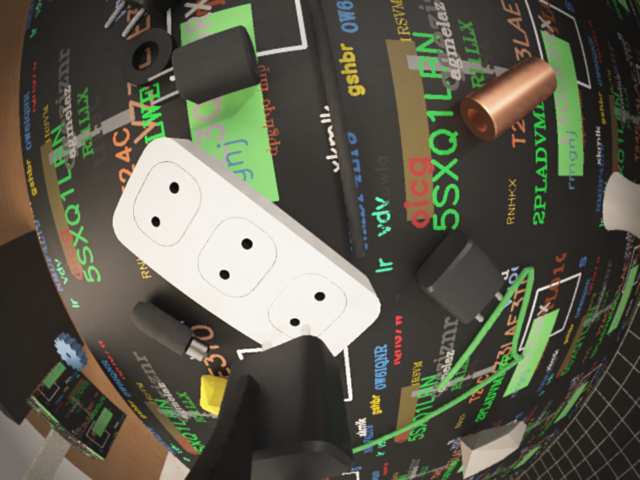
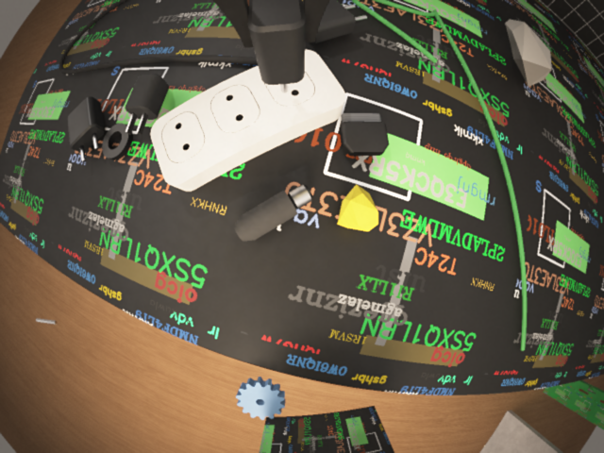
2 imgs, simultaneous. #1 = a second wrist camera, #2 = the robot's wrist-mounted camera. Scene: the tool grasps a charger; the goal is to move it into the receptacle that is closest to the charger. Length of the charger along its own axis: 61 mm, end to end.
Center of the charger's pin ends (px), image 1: (286, 336)
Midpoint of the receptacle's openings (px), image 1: (307, 309)
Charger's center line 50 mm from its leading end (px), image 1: (279, 440)
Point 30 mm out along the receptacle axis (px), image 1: (308, 352)
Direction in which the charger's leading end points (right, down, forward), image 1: [-0.04, -0.34, 0.94]
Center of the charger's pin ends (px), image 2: (283, 78)
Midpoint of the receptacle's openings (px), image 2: (289, 83)
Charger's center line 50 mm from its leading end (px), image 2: (277, 19)
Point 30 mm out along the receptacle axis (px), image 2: (286, 55)
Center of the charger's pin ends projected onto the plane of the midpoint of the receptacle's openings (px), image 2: (285, 93)
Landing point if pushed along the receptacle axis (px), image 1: (288, 312)
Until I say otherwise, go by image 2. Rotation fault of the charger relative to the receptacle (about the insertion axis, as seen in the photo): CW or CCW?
CW
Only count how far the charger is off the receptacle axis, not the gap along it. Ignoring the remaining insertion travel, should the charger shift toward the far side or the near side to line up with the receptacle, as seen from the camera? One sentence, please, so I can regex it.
It should shift toward the far side.
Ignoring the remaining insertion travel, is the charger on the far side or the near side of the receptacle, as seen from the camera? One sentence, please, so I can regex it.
It is on the near side.
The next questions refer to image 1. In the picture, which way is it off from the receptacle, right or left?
left
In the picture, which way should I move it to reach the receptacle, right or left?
right
